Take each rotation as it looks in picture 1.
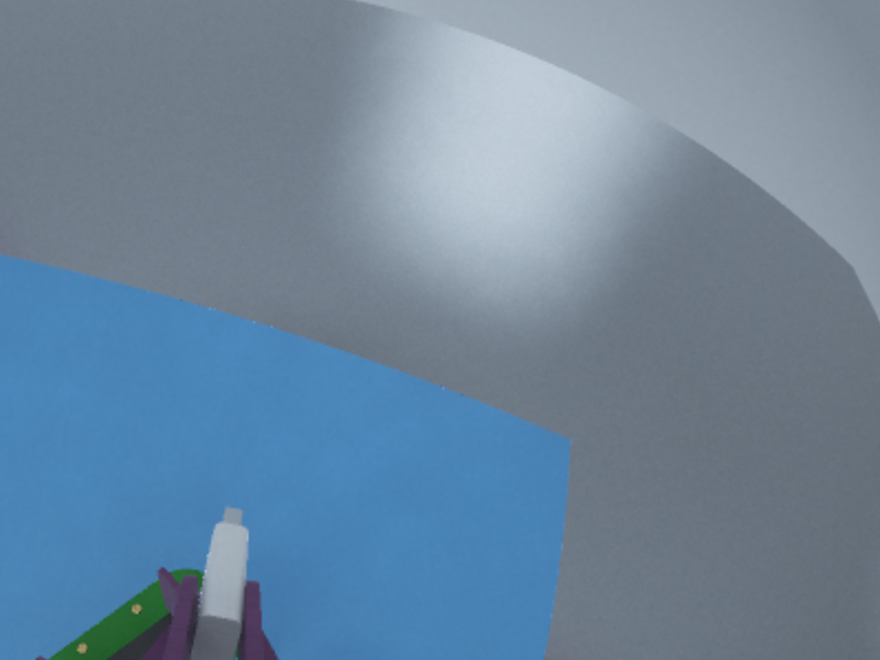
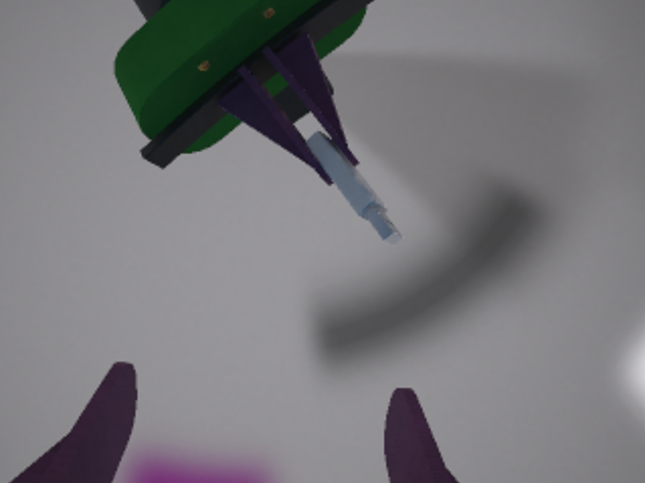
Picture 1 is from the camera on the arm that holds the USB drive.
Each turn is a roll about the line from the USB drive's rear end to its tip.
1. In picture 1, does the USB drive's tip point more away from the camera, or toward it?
Away

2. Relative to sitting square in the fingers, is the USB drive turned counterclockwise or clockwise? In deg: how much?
Clockwise, 7°
